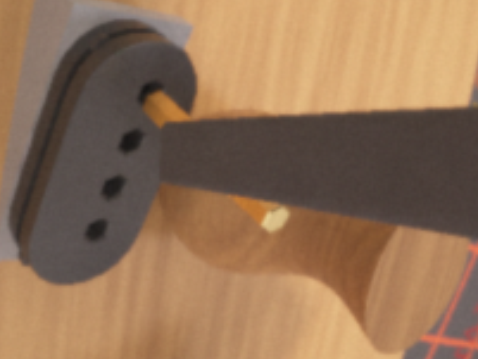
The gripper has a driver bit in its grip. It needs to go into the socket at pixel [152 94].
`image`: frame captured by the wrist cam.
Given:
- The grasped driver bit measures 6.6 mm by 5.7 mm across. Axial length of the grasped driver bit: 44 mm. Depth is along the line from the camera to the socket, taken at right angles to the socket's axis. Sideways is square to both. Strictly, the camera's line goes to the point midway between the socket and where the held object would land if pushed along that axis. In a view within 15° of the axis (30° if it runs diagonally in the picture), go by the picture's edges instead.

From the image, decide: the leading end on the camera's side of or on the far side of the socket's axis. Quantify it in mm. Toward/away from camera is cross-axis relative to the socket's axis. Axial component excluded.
Camera's side, 4.5 mm
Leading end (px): [154, 103]
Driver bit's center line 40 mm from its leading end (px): [262, 206]
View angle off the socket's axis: 43.4°
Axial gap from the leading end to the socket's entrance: 7.4 mm
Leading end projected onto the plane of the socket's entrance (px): [138, 87]
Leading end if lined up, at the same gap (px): [168, 109]
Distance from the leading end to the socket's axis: 4.7 mm
